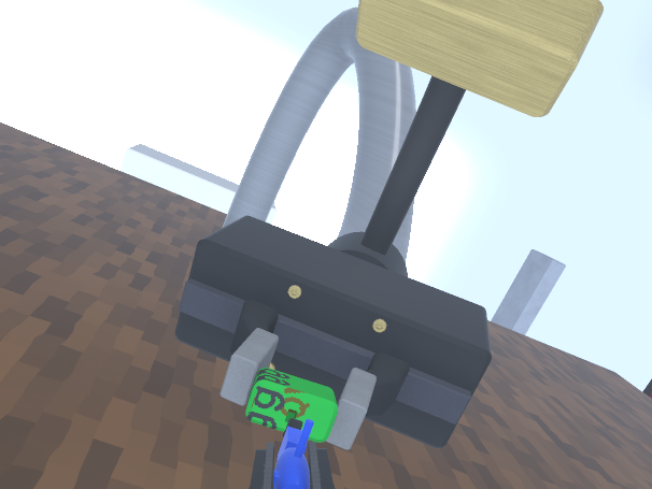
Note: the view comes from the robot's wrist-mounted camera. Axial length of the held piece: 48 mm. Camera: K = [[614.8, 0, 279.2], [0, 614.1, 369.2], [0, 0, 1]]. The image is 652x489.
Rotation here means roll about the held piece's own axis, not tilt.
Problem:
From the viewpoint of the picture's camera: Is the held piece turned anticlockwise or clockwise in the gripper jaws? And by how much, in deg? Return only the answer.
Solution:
19 degrees clockwise

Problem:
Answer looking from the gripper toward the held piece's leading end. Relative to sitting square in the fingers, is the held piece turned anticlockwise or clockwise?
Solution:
clockwise

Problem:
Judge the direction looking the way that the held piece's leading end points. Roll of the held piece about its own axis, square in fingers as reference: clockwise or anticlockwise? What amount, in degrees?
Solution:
19 degrees clockwise

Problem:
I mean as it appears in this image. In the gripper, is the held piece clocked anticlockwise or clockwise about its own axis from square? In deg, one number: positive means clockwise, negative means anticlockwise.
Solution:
19
